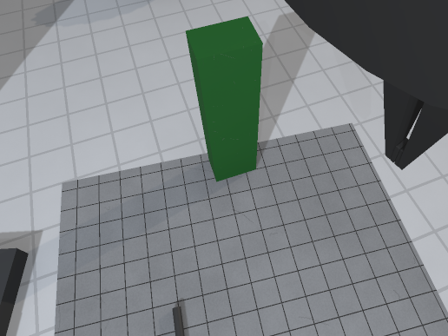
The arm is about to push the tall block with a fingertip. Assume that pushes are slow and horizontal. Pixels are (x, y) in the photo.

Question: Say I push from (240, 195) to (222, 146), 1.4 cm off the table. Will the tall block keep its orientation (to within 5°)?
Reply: No.
